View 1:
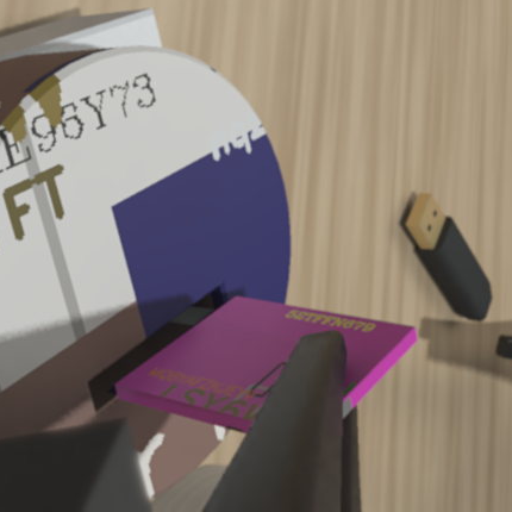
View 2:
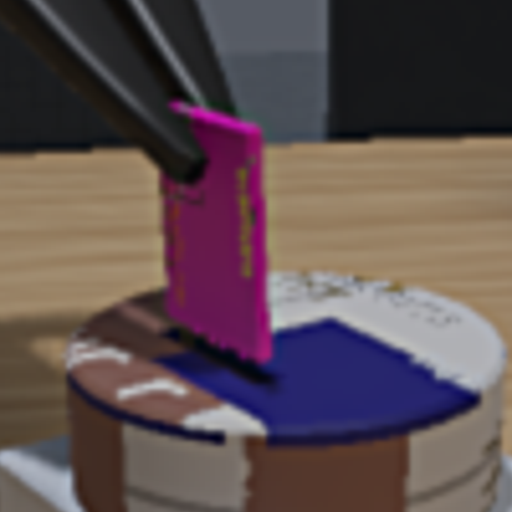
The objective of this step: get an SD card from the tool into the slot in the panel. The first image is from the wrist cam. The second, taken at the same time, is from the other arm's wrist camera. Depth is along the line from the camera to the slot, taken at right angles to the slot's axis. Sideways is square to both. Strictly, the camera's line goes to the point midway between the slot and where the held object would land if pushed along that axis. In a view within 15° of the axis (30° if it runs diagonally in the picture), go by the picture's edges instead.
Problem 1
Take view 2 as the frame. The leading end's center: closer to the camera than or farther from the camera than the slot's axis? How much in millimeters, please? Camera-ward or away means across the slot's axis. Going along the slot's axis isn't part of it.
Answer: Closer, 1 mm
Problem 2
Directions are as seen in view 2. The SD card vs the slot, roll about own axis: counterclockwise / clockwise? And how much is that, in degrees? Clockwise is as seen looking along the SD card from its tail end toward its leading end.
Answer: Clockwise, 0.6°
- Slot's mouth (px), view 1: (165,343)
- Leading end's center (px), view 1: (180,343)
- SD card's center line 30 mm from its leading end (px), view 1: (355,381)
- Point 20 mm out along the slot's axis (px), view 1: (275,361)
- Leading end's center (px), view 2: (218,337)
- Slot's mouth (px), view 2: (216,352)
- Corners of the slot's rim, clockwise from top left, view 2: (154,329), (180,323), (282,377), (255,384)
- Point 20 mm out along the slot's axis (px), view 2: (214,215)
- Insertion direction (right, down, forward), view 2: [-0.01, 0.93, 0.36]
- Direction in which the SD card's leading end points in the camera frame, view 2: [0.03, 0.93, 0.36]
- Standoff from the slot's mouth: 2 mm
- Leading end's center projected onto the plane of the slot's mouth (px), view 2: (218,353)
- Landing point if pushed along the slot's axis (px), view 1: (168,341)
